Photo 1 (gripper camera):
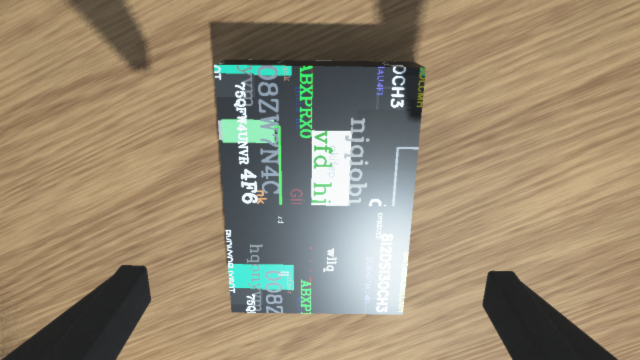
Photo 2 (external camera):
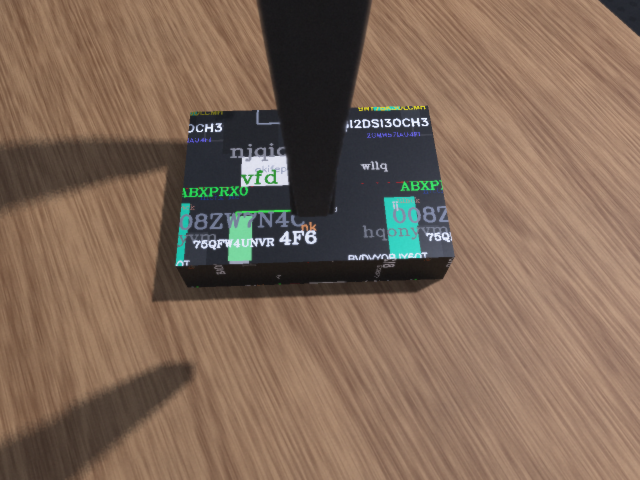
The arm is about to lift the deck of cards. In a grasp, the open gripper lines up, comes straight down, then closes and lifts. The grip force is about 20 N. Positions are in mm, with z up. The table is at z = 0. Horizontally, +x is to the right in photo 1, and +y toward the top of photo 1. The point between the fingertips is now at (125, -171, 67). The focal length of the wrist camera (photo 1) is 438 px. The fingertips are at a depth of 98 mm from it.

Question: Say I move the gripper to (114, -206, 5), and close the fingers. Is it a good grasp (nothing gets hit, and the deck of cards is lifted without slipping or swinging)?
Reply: No

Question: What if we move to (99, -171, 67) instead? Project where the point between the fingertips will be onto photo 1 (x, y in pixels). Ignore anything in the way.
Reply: (200, 285)

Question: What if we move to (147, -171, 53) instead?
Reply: (403, 255)
